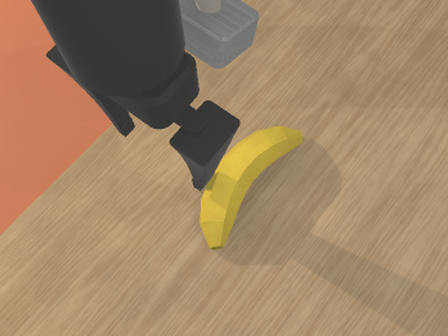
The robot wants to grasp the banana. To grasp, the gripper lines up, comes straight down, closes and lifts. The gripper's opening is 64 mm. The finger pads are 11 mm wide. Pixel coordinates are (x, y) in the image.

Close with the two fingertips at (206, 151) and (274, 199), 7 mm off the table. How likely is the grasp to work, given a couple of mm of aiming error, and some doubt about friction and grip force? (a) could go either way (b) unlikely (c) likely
c
